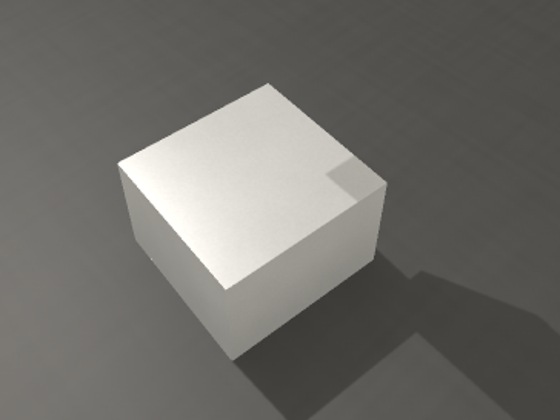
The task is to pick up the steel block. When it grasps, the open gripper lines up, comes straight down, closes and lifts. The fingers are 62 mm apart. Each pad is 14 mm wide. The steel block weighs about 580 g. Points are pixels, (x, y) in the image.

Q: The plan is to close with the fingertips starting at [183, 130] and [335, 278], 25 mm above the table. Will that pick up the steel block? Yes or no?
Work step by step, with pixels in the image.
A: Way in: clear.
The fingers overlap it by 8 mm from their tips.
Width at the pads: 46 mm
Once gripped, the pads press on it head-on.
Weight: about 580 g
Center of mass: [251, 213], 1 mm horizontally from the middle of where it's gripped
The pads can hold that.
Answer: Yes
